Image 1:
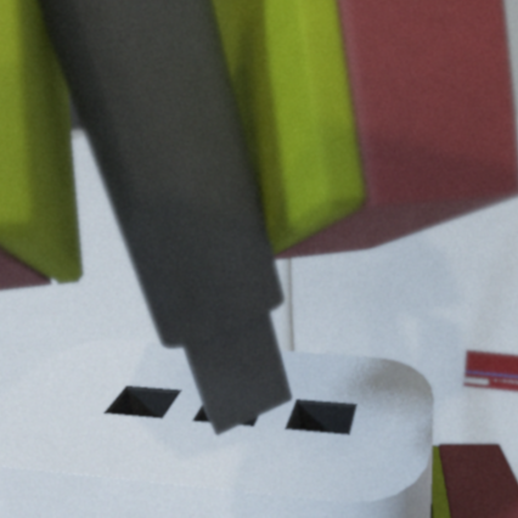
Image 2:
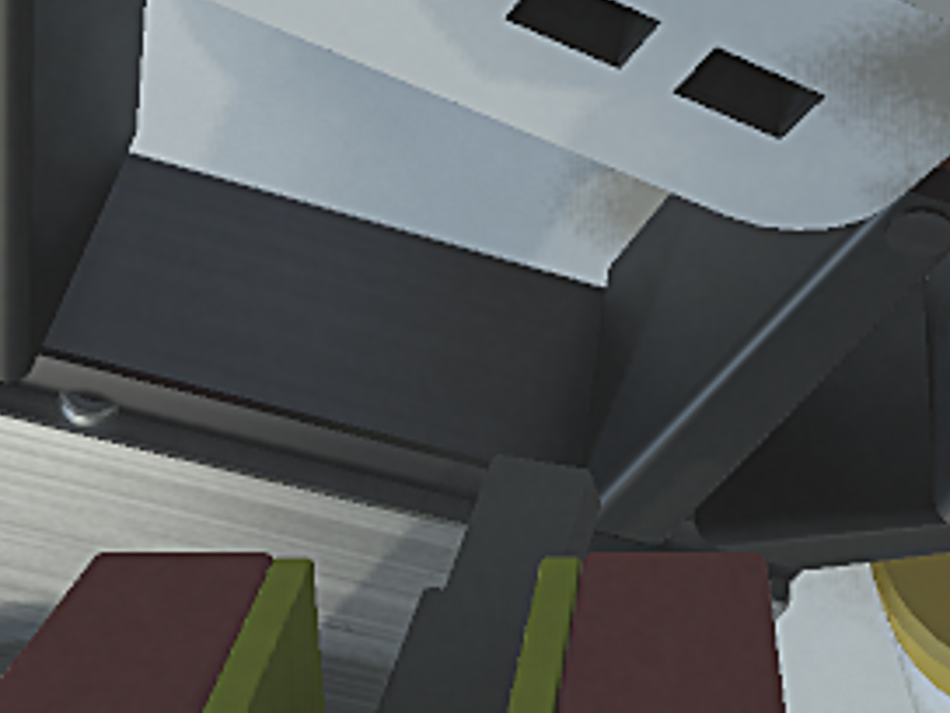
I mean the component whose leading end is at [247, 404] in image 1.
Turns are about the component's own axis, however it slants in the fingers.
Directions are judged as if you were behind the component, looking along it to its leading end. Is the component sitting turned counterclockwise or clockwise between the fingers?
counterclockwise
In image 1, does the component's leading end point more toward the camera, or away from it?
away
